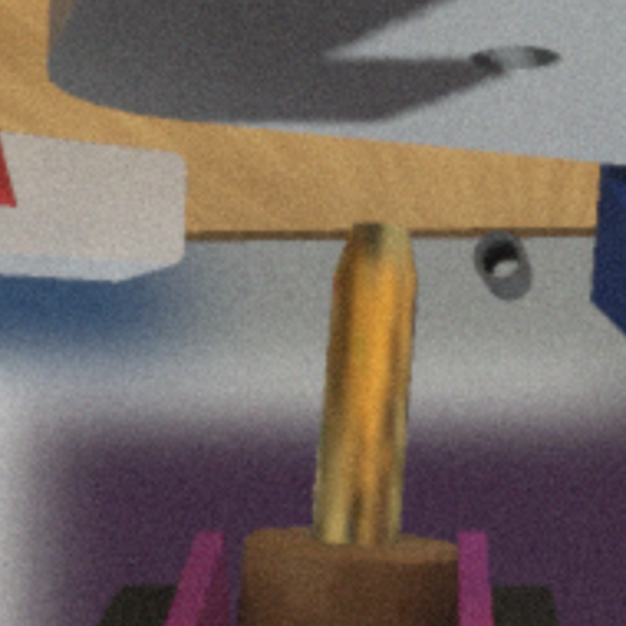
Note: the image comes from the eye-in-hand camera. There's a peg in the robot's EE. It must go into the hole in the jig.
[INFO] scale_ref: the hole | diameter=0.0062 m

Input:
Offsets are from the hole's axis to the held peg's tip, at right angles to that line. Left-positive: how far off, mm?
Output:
9.4 mm

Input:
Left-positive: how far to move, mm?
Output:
-9.4 mm

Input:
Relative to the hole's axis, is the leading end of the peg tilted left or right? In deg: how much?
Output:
right, 4°

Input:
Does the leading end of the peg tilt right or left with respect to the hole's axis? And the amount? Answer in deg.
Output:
right, 4°

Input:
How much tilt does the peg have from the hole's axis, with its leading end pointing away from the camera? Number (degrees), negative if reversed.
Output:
0

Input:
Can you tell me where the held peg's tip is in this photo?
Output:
(380,227)

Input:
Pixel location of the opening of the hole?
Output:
(513,60)

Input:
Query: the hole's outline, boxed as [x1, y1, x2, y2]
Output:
[469, 47, 558, 73]

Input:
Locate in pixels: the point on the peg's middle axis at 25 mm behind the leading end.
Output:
(350,593)

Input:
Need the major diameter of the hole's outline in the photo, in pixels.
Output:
88 px

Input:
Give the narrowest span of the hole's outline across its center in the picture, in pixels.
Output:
26 px

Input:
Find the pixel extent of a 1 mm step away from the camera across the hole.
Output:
4.2

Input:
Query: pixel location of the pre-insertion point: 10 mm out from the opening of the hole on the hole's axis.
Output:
(514,200)

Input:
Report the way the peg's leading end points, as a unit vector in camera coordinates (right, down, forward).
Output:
[0.07, -0.99, 0.11]

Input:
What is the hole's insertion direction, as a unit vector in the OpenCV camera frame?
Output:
[0.00, -0.99, 0.11]

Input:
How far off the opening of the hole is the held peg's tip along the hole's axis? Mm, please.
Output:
11.8 mm

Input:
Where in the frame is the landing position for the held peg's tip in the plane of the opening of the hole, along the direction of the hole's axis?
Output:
(380,61)
